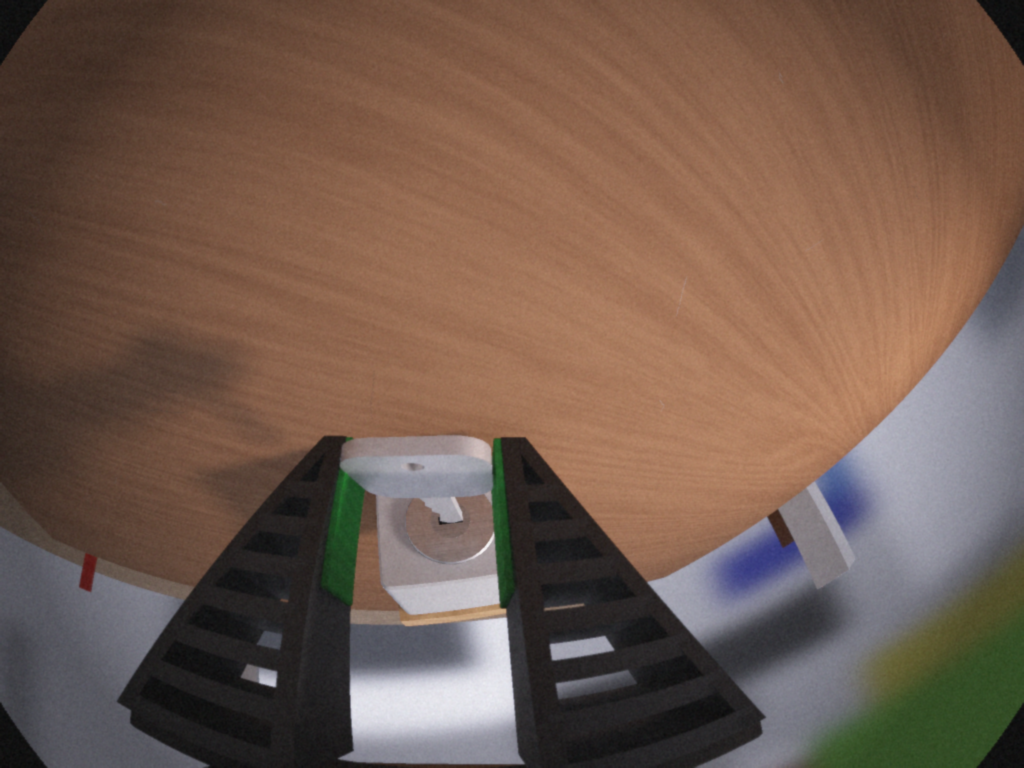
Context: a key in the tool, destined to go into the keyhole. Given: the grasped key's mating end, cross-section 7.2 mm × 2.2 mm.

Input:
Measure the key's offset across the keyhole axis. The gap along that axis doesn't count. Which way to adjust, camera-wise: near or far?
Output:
Far.
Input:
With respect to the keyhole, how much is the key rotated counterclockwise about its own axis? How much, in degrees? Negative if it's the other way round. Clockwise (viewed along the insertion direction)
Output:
-7.4
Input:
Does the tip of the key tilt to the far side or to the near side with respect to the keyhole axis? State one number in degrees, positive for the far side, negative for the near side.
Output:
12.5
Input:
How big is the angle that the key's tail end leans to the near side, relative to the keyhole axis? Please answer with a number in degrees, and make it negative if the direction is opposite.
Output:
12.5
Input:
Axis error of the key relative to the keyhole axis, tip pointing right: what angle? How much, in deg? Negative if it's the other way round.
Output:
5.9
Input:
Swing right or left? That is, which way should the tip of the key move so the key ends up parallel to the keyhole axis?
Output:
left
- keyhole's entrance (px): (450, 519)
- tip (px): (451, 518)
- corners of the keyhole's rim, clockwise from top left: (437, 517), (461, 514), (462, 522), (438, 525)
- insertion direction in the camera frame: [-0.10, 0.70, 0.71]
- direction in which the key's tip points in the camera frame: [-0.03, 0.52, 0.85]
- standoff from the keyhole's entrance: 11 mm
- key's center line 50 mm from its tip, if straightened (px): (442, 412)
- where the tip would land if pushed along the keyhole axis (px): (452, 531)
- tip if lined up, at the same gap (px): (448, 506)
